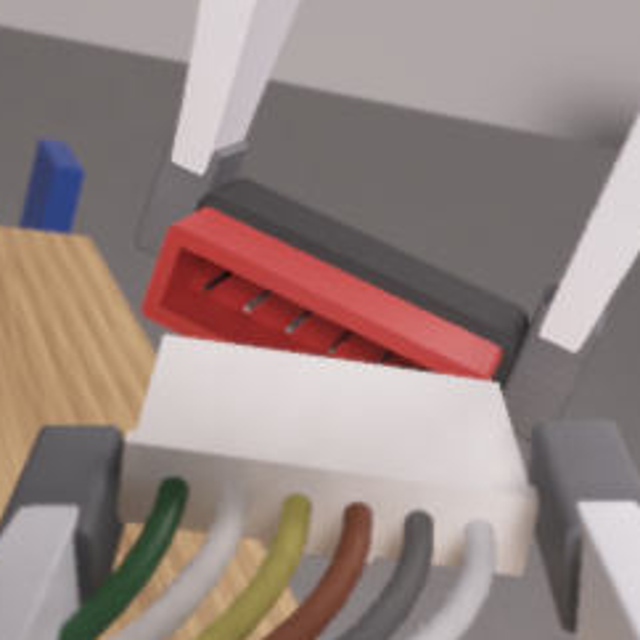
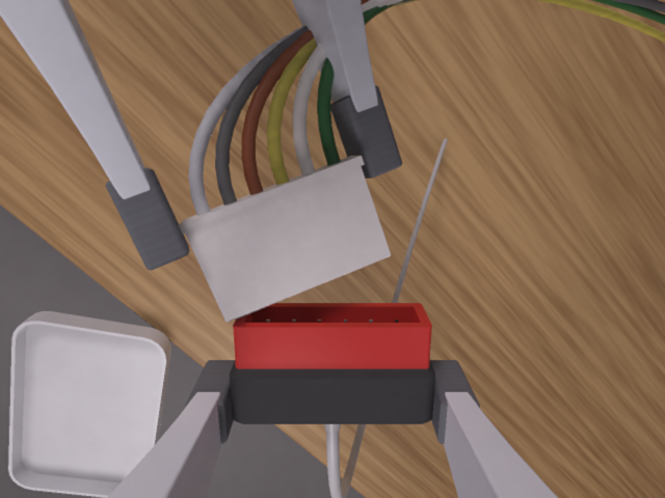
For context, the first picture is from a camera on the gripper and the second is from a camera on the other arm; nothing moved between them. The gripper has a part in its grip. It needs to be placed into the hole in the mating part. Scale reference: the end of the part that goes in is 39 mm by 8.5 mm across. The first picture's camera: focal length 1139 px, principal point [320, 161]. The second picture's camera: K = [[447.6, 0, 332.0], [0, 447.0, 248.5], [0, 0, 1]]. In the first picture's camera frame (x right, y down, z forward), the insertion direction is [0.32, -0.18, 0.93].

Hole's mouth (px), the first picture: [306, 344]
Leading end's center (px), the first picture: [326, 389]
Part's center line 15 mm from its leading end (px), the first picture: [327, 462]
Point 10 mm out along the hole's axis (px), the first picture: [277, 372]
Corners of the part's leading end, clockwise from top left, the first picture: [164, 333], [497, 381], [483, 444], [156, 398]
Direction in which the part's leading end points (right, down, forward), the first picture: [0.00, -0.31, 0.95]
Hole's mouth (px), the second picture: [332, 314]
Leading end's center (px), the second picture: [308, 283]
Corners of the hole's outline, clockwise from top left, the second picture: [251, 306], [413, 306], [420, 322], [244, 322]
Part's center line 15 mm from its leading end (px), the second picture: [284, 223]
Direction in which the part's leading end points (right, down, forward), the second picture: [0.34, 0.91, 0.25]
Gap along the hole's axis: 7.4 mm
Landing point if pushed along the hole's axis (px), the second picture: [308, 313]
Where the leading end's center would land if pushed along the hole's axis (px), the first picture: [345, 368]
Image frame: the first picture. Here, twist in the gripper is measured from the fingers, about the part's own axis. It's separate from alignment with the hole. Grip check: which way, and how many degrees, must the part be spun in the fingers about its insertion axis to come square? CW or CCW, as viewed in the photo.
CCW 10°
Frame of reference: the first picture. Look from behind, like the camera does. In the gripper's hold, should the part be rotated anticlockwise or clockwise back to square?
It should be rotated anticlockwise by 10 degrees.
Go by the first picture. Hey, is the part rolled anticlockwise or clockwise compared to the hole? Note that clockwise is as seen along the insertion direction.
Anticlockwise
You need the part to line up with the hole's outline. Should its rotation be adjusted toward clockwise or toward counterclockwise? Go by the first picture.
It should be adjusted toward clockwise.
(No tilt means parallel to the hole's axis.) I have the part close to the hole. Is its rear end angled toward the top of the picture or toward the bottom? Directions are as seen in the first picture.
Bottom
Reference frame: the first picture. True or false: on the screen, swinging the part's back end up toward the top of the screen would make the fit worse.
False
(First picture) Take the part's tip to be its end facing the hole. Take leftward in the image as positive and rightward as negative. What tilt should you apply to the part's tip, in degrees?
-18°
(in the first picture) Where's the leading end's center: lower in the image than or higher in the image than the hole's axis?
Lower
